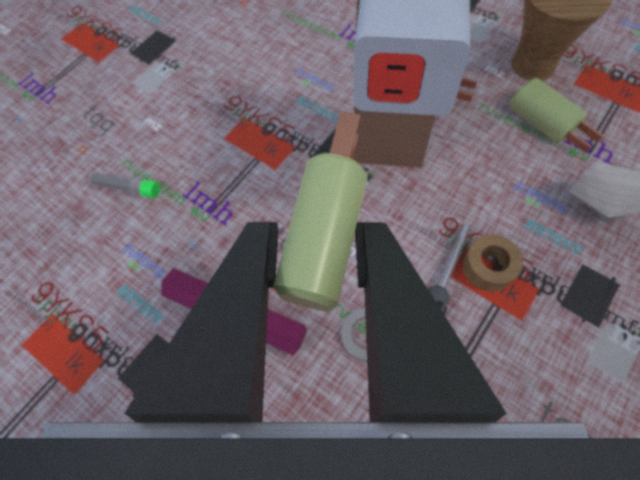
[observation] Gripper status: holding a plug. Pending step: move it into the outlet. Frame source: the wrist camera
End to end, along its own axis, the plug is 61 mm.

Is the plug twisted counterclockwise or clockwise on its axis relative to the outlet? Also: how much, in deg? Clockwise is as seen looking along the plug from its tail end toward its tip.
3° clockwise
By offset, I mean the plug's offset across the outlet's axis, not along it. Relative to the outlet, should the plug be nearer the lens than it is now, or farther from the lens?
Farther
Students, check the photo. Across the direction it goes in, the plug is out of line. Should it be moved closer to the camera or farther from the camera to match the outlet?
Farther
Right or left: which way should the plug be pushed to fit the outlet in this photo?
It should be pushed to the right.
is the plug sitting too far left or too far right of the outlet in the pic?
too far left
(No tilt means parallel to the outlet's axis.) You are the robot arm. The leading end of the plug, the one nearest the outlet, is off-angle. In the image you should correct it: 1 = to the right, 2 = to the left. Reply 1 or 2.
2
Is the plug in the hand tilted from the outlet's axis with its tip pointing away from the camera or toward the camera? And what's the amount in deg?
10° toward
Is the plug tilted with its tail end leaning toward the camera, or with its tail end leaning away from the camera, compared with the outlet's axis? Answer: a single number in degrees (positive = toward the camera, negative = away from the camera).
-10
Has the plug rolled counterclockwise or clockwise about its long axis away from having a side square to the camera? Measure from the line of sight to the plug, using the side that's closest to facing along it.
Counterclockwise
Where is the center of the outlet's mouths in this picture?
(394, 80)
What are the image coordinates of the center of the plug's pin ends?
(350, 123)
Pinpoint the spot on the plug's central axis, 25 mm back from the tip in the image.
(332, 192)
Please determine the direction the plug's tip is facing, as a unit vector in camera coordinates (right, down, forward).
[0.24, -0.94, 0.24]
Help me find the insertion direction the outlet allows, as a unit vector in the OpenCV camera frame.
[0.12, -0.90, 0.42]
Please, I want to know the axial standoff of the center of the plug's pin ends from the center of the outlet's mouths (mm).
35.5
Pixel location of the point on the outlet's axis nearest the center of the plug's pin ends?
(389, 154)
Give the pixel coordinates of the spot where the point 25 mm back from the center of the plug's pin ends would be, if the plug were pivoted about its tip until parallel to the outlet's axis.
(342, 187)
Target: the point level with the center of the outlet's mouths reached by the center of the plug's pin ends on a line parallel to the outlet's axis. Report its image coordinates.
(359, 45)
